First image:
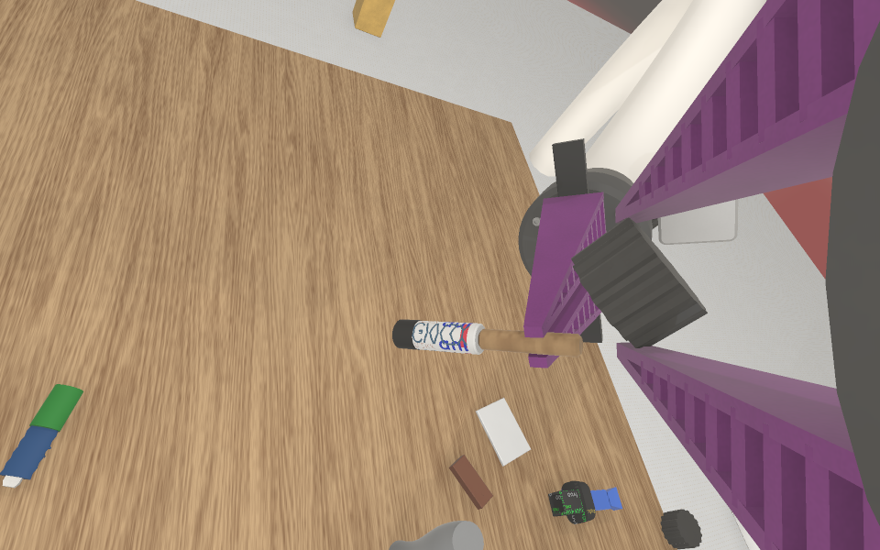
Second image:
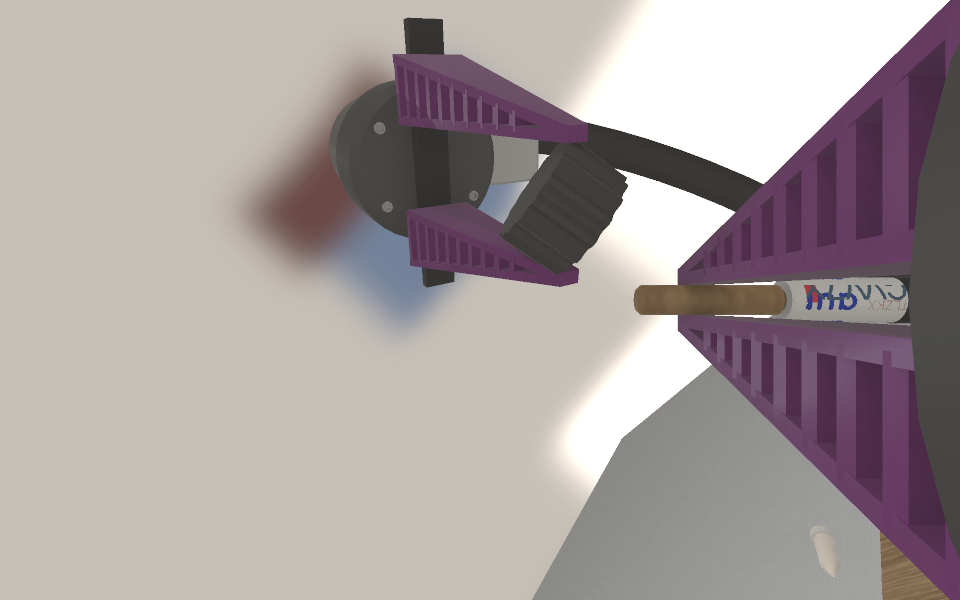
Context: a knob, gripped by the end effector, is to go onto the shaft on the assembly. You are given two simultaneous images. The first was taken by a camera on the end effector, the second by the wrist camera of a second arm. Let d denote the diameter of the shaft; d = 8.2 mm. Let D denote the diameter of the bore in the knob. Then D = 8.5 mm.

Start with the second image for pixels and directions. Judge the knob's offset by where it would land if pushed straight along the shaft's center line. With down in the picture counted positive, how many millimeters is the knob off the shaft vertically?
-21.1 mm
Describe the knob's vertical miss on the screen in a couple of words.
Too far up
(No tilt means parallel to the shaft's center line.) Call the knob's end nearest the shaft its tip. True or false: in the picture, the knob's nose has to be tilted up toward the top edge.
True
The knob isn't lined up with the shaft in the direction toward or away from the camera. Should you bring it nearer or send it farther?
Nearer
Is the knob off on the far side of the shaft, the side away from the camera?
Yes
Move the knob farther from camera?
No
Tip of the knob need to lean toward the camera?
Yes
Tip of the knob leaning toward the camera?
No
